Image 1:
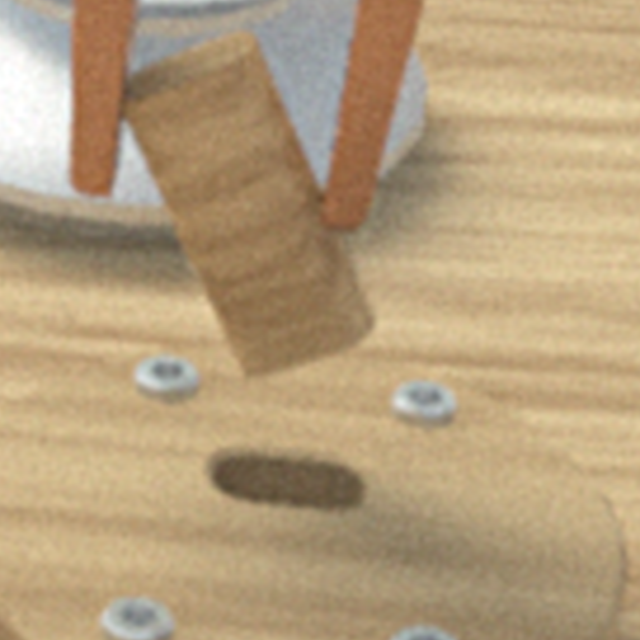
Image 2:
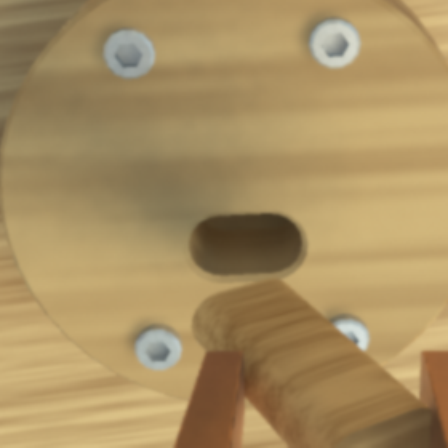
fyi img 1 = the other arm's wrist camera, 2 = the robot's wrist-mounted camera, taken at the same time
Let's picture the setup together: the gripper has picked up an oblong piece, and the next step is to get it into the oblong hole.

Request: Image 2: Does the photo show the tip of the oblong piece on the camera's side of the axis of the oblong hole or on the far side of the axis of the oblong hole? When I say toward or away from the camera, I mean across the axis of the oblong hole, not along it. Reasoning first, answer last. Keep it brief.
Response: Image 2: tip at (243, 312), oblong hole at (245, 247)
Image 1: tip at (308, 345), oblong hole at (290, 476)
Let g be the gap along the axis, d the offset away from image 2's camera, and s the offset to the right in image 2
s ≈ 0.3 mm
In image 2 it looks 7.8 mm out along the axis: 0.45 g + 0.89 d = 7.8
In image 1 it looks 12.3 mm out along the axis: 0.84 g + 0.54 d + 0.04 s = 12.3
Solving: g = 13.3 mm, d = 2.0 mm
So: Far side
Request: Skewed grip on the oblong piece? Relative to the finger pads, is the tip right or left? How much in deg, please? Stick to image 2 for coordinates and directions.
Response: 30 degrees left
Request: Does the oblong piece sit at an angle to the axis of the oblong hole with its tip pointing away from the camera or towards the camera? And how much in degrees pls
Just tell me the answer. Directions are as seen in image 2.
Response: 3 degrees away
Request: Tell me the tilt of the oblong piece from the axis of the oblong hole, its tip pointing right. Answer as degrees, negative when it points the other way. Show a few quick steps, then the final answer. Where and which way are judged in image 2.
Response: Tip at (243, 312)
20 mm back along its center line: (329, 398)
If it were straight, that would be at (236, 414)
The difference has a component of 92.7 px right
At about 9.71 px/mm, that's 92.7 / 9.71 = 9.5 mm
Its rear end leans asin(9.5 / 20) = 28° that way, so its tip points left
So: -28
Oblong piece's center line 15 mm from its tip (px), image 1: (248, 209)
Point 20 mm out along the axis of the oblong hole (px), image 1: (317, 293)
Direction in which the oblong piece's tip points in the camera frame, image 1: [0.44, 0.72, 0.54]
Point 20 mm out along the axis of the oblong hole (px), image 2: (239, 327)
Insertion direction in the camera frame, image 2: [-0.03, -0.28, 0.96]
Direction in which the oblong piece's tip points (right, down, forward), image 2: [-0.50, -0.24, 0.83]
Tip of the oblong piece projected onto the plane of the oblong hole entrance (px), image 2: (246, 260)
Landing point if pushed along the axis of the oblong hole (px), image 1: (291, 465)
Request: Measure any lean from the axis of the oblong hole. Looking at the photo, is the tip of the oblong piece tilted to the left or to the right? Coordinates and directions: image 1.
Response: To the right.
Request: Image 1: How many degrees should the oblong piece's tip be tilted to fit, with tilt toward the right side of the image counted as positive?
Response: -29°
